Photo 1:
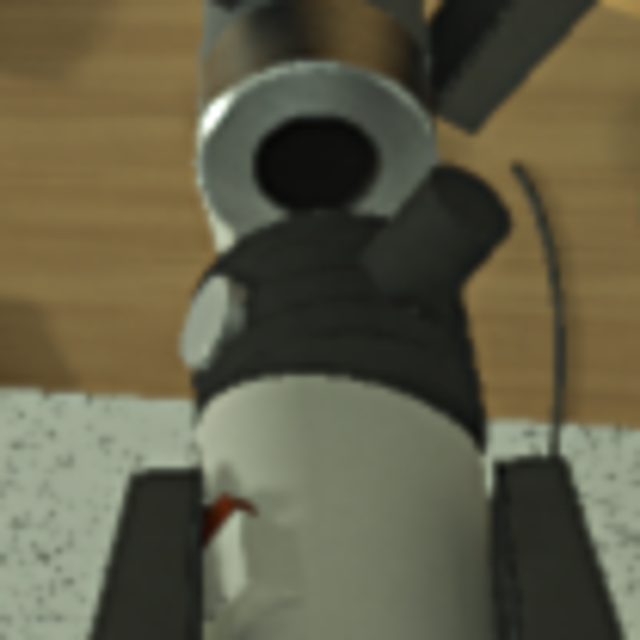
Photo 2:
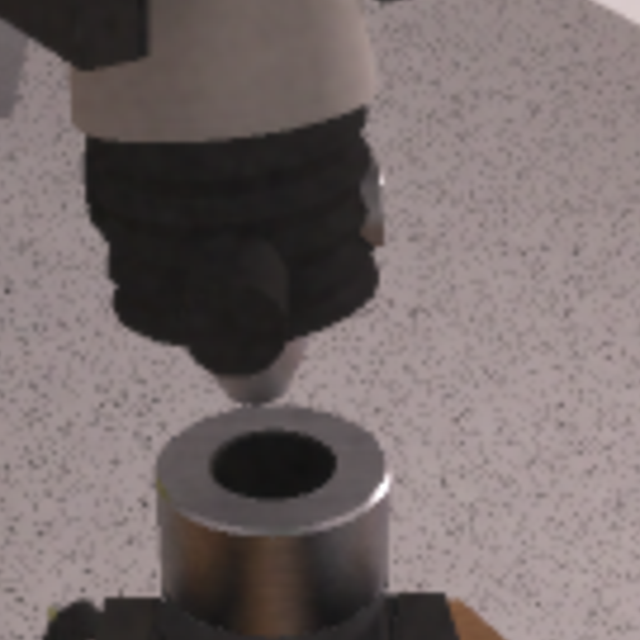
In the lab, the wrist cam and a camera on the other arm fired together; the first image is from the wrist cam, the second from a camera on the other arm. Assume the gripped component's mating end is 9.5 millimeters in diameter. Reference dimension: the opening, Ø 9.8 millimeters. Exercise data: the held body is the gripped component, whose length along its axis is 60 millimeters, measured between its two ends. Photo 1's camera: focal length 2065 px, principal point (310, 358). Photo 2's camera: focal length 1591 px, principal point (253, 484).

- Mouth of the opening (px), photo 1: (317, 167)
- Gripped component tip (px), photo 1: (318, 234)
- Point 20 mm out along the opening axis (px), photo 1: (320, 333)
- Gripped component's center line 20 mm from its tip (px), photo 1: (340, 422)
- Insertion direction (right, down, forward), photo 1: [-0.01, -0.66, 0.75]
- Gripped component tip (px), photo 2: (257, 389)
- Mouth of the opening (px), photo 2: (272, 463)
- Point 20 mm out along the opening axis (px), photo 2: (269, 235)
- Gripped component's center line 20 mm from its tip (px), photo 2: (229, 150)
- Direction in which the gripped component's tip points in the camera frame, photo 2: [0.10, 0.84, 0.54]
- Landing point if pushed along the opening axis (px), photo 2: (258, 452)
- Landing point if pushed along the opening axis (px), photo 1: (317, 188)
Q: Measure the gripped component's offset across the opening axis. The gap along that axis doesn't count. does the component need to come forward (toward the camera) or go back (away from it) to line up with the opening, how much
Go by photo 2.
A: forward, 1.7 mm
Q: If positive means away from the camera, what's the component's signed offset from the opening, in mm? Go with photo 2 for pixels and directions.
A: +1.7 mm
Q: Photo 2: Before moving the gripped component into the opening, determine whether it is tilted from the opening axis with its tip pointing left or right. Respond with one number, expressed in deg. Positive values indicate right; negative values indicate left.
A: 5
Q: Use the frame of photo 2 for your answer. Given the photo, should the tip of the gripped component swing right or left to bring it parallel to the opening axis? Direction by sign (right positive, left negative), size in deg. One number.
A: -5
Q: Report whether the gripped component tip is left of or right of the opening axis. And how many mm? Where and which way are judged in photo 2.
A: 1.1 mm left
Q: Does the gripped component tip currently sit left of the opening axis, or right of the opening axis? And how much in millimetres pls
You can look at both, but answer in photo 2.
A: 1.1 mm left
